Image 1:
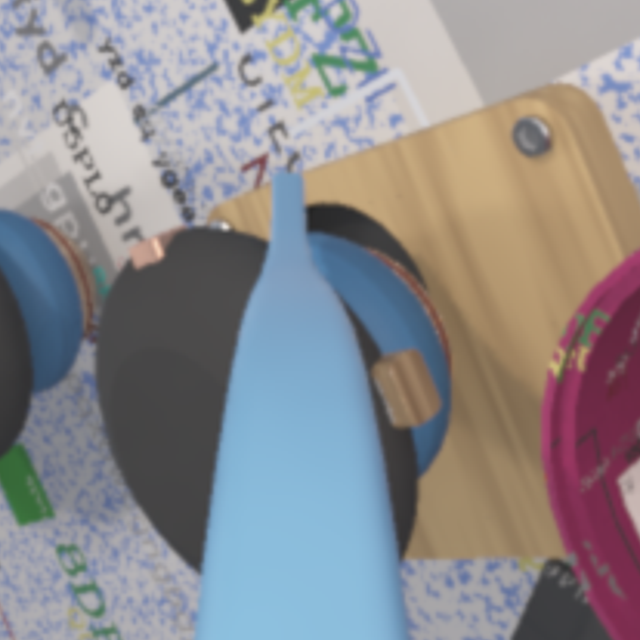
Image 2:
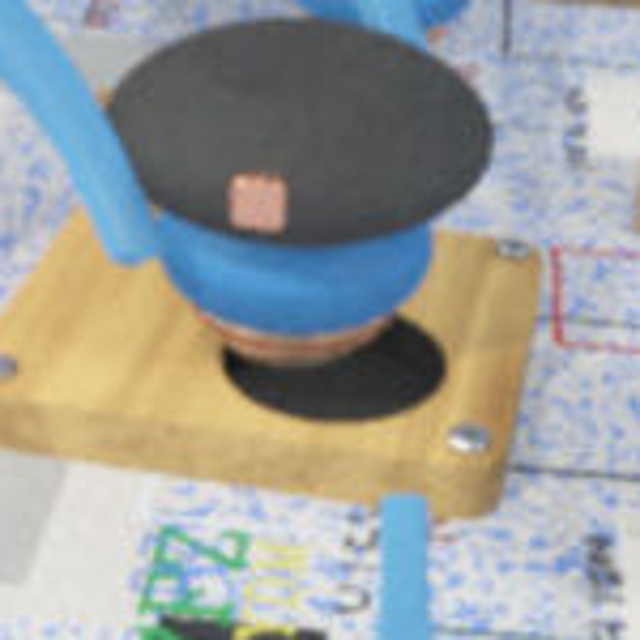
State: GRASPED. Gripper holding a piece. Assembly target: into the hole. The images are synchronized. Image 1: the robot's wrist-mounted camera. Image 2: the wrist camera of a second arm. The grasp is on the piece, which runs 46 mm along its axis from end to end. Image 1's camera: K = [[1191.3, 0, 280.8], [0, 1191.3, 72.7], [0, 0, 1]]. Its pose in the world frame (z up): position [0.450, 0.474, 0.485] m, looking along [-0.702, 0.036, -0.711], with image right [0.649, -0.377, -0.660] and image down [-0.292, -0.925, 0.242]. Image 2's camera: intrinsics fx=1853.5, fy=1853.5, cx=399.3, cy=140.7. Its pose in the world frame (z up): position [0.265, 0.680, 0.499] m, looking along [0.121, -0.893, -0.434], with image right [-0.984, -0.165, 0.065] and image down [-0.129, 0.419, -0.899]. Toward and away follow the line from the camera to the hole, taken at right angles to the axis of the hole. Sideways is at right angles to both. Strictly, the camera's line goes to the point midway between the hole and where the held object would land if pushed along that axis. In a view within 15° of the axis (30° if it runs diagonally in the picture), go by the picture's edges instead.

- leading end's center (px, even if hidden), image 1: (390, 325)
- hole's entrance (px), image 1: (349, 301)
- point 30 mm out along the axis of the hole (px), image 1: (225, 376)
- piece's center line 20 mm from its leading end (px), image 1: (311, 377)
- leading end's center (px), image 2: (290, 328)
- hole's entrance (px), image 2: (334, 359)
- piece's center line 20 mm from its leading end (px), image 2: (296, 216)
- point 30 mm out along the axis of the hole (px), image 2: (344, 185)
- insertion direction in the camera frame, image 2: [-0.06, 0.90, 0.43]
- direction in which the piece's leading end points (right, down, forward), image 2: [-0.06, 0.90, 0.43]
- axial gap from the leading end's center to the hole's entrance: 1.0 mm
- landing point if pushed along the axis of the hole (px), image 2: (290, 334)
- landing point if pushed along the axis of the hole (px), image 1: (394, 322)

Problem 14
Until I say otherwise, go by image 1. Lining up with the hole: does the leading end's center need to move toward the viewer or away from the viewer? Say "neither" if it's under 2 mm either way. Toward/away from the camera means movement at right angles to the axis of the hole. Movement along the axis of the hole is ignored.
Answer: away

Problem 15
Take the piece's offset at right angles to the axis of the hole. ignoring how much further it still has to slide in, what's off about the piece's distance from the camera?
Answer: it's too close

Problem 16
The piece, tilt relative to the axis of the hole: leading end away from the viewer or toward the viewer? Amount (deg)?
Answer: 0°
